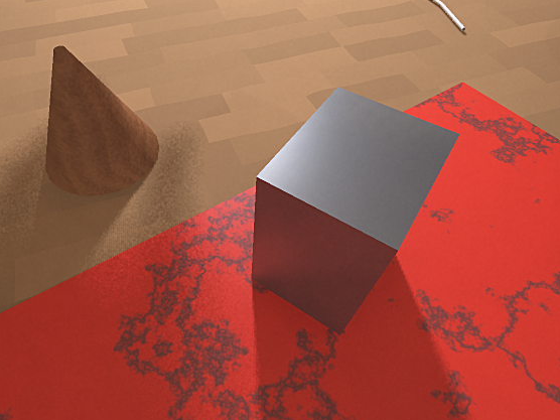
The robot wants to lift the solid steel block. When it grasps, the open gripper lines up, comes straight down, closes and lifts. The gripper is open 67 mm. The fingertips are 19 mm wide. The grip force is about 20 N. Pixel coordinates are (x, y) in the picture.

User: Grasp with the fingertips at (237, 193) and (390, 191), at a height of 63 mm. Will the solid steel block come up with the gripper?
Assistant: No.
